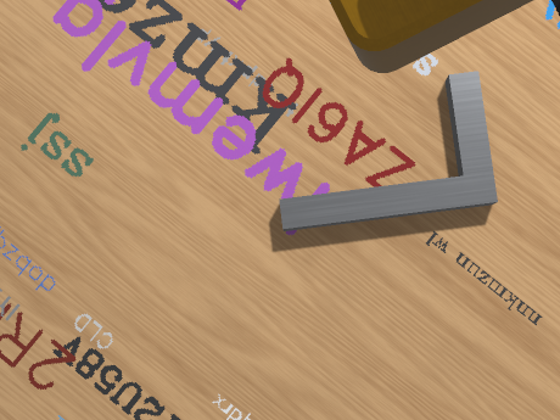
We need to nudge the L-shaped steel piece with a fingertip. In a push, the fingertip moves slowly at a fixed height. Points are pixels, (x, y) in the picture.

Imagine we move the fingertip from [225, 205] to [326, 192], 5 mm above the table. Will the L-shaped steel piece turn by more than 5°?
No.
